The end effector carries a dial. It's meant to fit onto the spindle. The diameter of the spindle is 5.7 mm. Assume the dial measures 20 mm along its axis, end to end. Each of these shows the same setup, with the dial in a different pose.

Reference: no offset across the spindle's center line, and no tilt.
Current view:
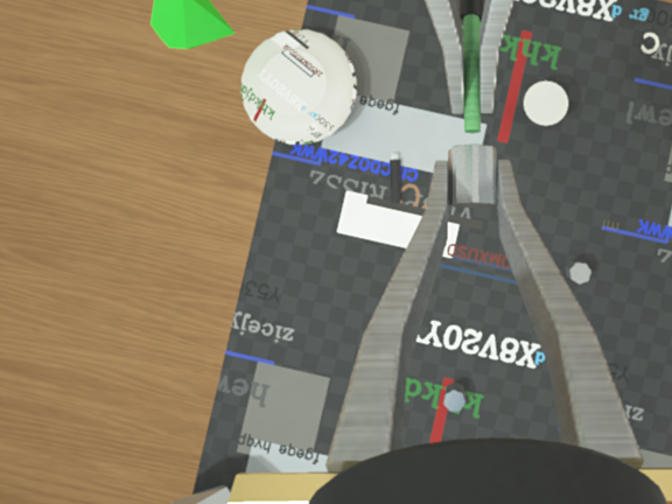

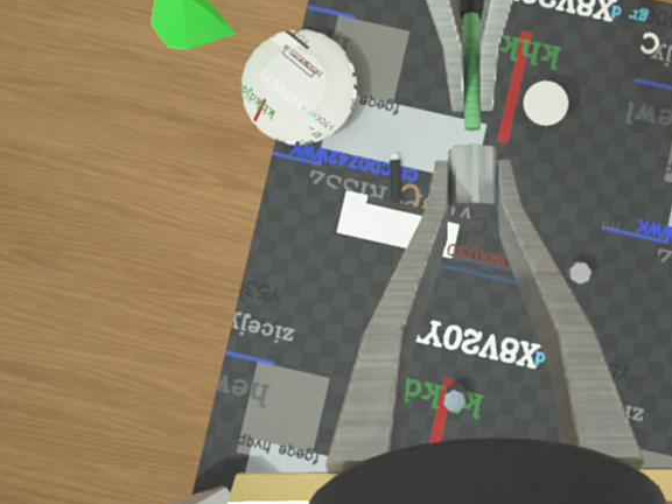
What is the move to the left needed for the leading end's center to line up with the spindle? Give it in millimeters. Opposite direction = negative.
0.0

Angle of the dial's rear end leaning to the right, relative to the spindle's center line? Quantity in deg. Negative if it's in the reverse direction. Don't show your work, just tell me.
0

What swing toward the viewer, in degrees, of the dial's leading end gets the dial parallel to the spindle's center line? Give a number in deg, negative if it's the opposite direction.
0

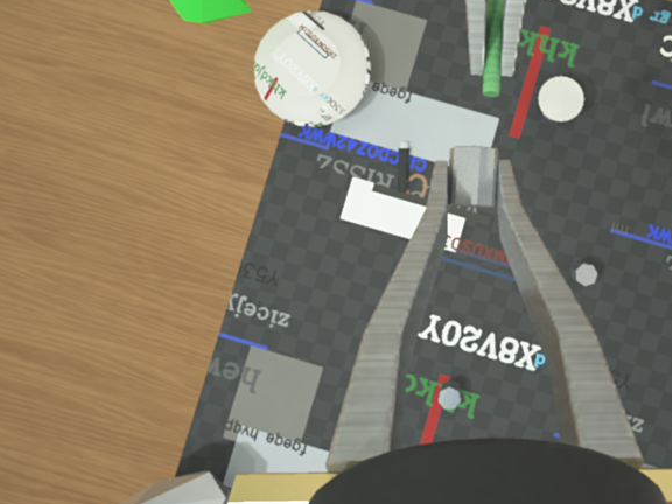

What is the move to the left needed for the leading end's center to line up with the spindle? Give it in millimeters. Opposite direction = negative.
-4.6

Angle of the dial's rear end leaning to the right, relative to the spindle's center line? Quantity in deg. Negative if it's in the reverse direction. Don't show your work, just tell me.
0

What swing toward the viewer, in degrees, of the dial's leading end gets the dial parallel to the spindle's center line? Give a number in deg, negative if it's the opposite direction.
-4

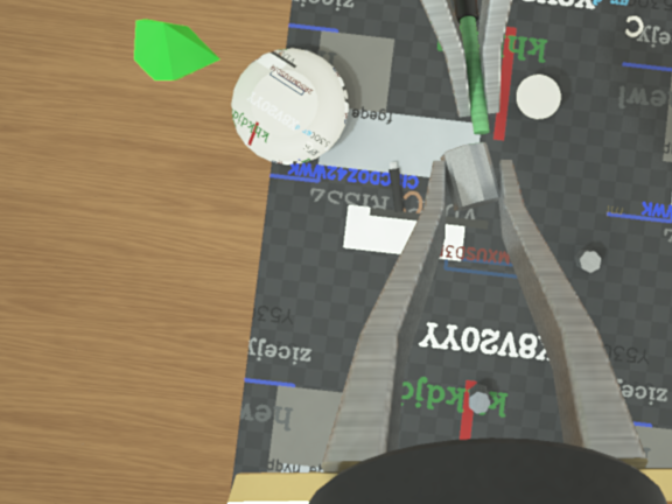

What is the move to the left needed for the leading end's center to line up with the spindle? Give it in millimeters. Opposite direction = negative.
-7.0

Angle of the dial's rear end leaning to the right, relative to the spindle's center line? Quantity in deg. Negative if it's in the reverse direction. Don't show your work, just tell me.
+8
